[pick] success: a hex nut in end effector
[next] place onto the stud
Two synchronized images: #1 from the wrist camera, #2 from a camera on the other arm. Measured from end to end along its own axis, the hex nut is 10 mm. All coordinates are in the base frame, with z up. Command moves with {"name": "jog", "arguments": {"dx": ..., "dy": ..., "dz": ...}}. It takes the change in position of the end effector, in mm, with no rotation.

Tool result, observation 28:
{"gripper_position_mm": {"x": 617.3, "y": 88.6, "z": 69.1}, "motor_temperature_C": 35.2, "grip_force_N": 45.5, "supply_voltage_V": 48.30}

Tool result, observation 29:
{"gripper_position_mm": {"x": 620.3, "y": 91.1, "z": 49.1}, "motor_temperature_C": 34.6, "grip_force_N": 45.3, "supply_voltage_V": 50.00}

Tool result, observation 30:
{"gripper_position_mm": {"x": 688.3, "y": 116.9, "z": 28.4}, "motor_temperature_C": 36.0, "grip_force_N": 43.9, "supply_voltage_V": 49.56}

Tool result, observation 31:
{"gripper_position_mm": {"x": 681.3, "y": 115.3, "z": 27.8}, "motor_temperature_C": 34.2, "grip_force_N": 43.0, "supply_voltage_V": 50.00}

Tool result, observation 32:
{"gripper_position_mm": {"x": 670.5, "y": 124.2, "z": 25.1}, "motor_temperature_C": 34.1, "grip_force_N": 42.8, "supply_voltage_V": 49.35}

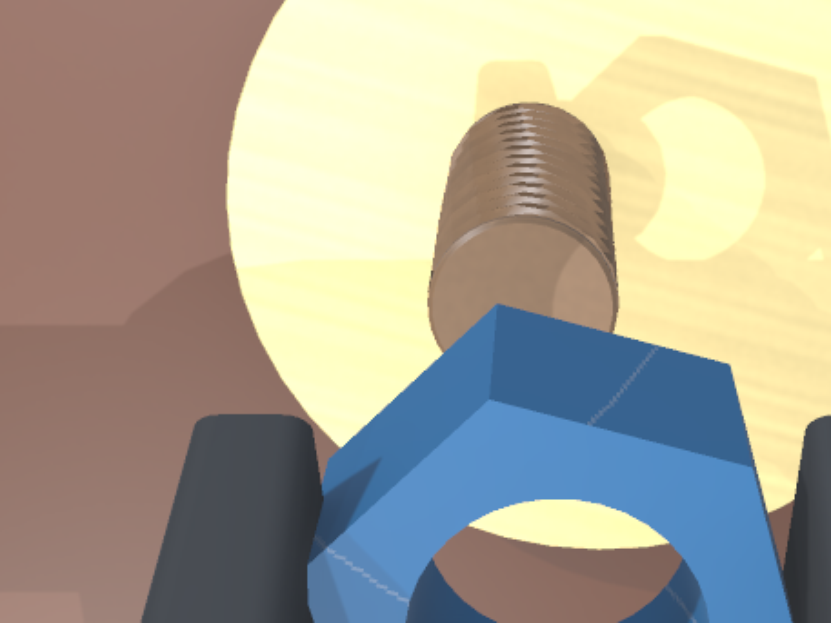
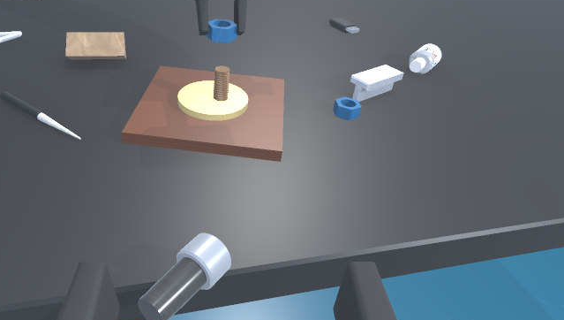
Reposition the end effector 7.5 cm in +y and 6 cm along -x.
{"name": "jog", "arguments": {"dx": -60.0, "dy": 75.0, "dz": 0.0}}
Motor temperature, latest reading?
34.1 C
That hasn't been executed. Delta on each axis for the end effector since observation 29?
{"x": 50.2, "y": 33.1, "z": -24.0}
